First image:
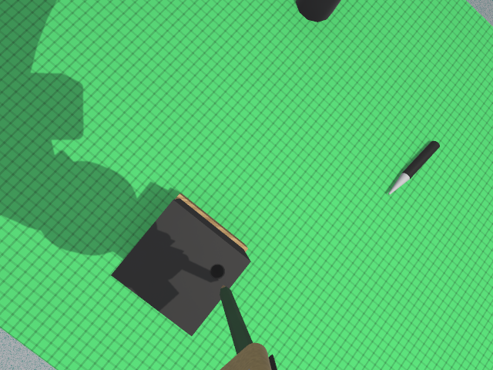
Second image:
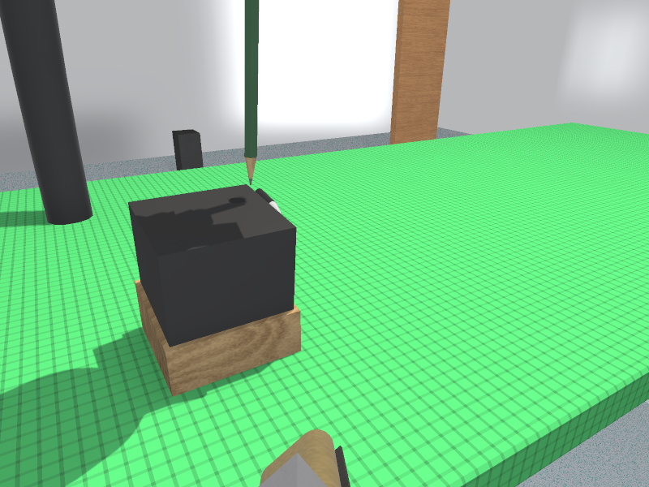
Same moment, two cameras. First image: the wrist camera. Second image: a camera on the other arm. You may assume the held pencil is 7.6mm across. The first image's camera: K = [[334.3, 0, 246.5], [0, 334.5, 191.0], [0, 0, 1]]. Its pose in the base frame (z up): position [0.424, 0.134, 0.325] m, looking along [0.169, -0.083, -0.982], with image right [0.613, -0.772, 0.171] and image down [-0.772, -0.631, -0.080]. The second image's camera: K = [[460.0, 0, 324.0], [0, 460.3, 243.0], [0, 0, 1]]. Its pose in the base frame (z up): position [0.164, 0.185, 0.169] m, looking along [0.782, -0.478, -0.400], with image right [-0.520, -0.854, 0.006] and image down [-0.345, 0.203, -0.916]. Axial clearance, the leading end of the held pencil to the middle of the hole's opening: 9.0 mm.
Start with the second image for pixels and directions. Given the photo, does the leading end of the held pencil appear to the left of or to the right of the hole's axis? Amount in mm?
right, 8.0 mm
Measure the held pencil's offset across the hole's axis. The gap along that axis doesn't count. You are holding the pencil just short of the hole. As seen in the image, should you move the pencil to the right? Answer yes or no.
No
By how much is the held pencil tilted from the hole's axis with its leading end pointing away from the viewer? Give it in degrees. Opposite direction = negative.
-3
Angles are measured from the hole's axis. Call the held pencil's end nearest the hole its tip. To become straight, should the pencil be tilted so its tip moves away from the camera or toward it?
It should be tilted so its tip moves away from the camera.
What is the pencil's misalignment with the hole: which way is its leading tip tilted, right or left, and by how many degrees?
Left, 2 degrees
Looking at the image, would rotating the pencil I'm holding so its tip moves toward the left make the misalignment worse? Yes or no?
Yes
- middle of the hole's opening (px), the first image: [217, 271]
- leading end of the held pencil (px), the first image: [222, 285]
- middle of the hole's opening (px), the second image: [236, 199]
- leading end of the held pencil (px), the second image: [250, 185]
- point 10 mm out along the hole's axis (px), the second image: [236, 183]
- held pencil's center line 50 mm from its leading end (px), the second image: [251, 94]
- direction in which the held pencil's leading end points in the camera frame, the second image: [-0.08, 0.90, 0.43]
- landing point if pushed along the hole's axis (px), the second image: [250, 199]
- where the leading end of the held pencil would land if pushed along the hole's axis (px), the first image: [222, 281]
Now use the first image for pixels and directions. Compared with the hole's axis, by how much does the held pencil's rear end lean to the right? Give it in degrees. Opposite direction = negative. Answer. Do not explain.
3
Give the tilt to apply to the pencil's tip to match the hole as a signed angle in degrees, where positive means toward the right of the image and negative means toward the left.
+3°
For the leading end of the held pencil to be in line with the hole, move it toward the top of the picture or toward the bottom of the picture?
up
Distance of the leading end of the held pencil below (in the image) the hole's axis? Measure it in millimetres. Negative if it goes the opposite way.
7.2
